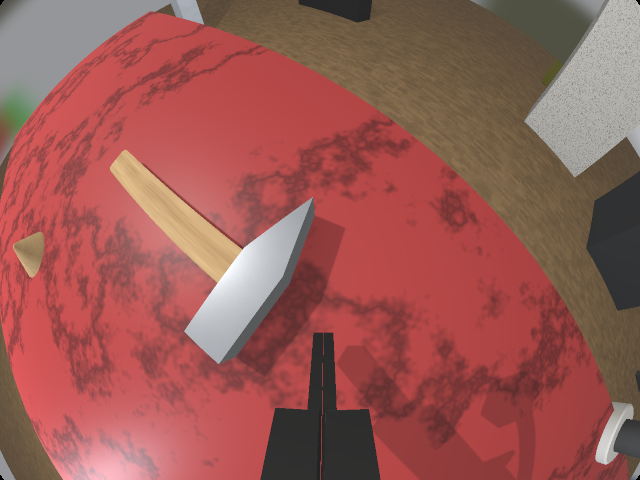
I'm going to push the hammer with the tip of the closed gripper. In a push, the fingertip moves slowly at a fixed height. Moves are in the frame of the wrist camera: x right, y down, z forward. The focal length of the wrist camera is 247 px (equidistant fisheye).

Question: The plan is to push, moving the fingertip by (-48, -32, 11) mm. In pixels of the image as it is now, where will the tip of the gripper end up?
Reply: (238, 282)

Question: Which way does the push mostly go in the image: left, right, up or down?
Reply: left

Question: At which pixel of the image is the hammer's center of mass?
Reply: (239, 280)

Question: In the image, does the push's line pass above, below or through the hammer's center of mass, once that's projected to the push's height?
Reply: Through it

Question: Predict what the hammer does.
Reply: It slides along with almost no turn.
